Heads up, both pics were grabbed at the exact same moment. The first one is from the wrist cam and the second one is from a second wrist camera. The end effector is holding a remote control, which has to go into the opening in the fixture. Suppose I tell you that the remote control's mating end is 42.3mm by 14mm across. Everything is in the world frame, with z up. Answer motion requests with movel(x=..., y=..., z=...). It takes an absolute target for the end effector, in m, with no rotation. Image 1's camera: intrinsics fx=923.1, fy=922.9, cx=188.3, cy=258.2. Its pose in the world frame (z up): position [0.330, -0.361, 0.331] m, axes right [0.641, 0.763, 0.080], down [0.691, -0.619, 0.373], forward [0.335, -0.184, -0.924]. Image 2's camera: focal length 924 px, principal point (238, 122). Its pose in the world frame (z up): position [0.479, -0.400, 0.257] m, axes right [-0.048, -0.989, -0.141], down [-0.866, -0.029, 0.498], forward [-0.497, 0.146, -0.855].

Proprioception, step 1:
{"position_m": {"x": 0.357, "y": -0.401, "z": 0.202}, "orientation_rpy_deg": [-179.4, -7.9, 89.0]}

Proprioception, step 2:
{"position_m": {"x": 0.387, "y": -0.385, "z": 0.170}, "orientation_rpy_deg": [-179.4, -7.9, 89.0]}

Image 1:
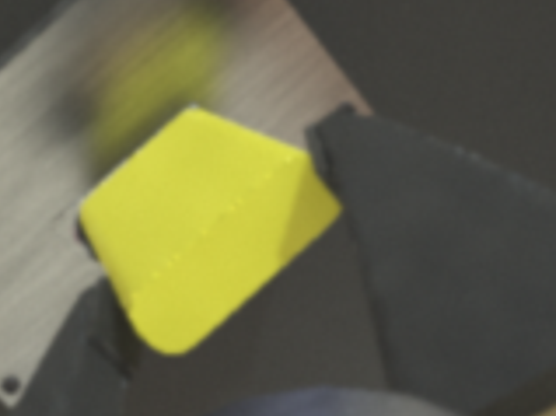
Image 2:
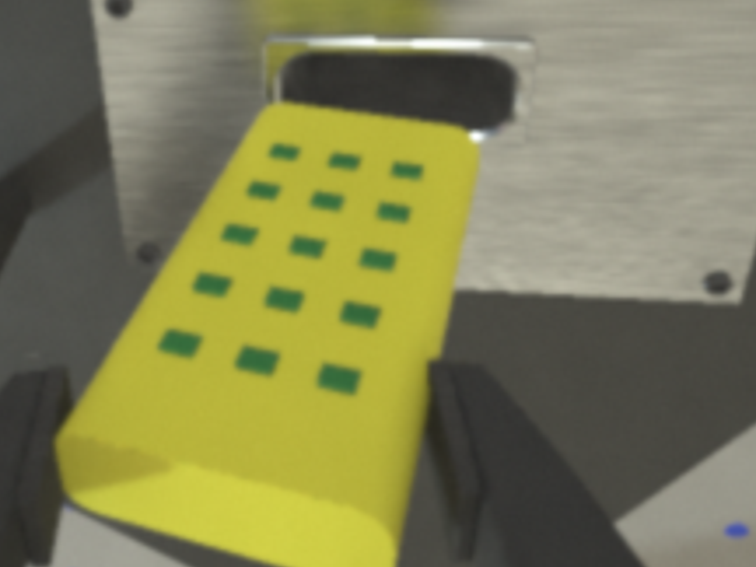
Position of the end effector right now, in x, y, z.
{"x": 0.387, "y": -0.385, "z": 0.170}

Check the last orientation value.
[-179.4, -7.9, 89.0]
